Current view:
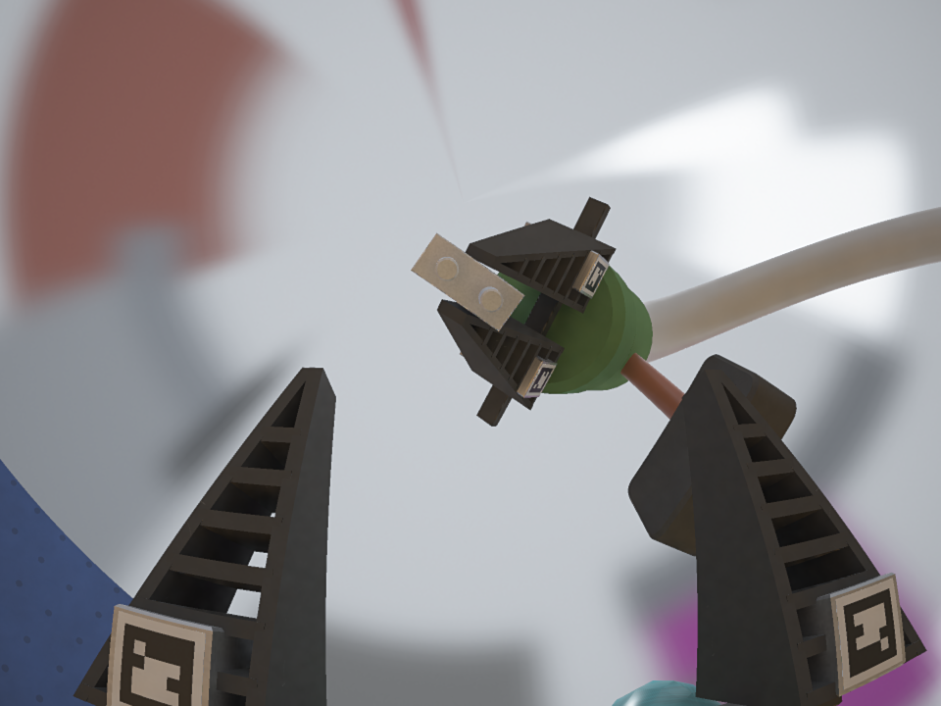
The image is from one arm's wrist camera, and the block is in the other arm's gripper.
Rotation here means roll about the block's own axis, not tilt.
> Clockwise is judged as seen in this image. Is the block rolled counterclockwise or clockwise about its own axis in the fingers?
clockwise
